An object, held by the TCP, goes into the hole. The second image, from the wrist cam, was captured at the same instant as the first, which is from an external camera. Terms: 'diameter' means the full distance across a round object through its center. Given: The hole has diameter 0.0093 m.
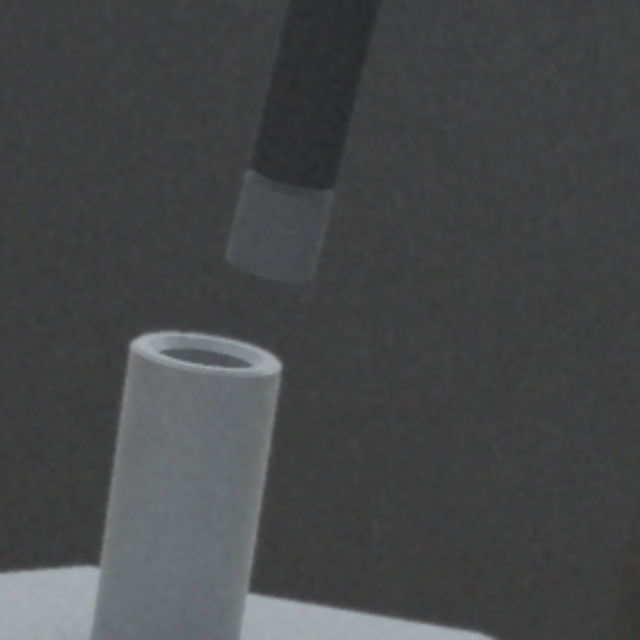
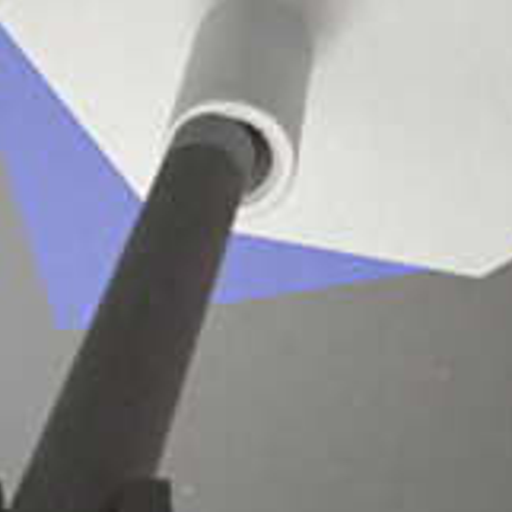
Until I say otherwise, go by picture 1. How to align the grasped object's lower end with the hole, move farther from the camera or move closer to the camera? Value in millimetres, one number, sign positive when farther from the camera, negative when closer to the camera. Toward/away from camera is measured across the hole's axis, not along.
3.0
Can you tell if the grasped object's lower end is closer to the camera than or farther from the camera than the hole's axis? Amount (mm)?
closer, 3.0 mm
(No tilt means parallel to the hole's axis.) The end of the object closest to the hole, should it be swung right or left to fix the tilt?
It should be swung right.
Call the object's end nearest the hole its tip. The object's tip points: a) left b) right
a
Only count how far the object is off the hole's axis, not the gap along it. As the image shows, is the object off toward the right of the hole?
Yes
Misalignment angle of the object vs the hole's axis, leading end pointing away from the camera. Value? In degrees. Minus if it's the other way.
3
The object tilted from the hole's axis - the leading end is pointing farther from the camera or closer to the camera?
farther
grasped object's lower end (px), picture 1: (266,277)
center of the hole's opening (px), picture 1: (207,351)
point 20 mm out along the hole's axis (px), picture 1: (236,144)
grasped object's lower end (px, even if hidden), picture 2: (213,149)
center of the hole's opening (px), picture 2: (228,161)
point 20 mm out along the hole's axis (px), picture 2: (208,251)
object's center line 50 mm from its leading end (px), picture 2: (131,367)
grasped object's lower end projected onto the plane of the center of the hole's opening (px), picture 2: (221,114)
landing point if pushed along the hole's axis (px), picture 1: (253,366)
